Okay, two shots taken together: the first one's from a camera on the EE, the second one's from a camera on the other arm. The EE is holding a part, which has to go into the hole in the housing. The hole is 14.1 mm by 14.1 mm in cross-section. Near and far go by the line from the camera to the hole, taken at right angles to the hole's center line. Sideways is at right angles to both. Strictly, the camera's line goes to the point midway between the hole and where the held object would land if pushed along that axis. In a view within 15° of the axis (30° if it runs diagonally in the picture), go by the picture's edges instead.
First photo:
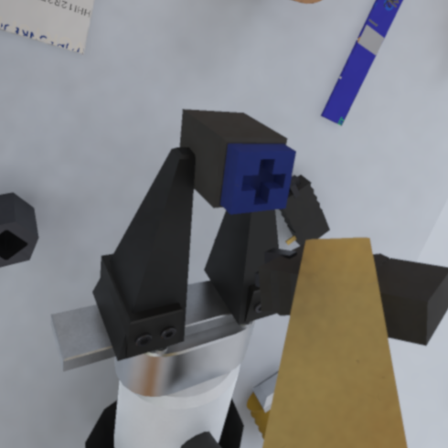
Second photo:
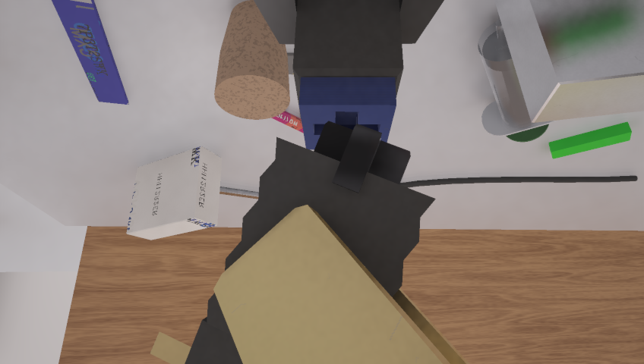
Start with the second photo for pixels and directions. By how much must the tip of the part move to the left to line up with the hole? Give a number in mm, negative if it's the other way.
4
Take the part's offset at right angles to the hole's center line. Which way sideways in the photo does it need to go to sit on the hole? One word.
left
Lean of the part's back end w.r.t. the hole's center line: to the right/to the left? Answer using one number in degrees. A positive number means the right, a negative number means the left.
-22
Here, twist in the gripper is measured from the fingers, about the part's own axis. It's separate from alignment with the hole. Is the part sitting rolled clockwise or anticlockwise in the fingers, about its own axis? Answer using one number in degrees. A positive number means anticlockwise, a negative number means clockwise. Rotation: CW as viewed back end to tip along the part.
-21
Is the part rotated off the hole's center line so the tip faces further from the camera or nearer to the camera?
nearer
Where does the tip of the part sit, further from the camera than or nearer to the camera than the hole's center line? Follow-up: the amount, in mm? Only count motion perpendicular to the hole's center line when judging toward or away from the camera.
nearer, 21 mm
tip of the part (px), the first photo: (269, 271)
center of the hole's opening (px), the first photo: (264, 182)
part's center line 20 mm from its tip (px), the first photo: (331, 283)
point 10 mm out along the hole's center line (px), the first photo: (282, 196)
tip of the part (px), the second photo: (368, 138)
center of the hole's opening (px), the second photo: (346, 129)
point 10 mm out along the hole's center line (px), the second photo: (346, 172)
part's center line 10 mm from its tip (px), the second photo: (343, 200)
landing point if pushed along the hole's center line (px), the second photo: (367, 63)
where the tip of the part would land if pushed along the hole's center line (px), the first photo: (245, 247)
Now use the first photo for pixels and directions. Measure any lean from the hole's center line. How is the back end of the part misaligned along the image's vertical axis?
Tilted up
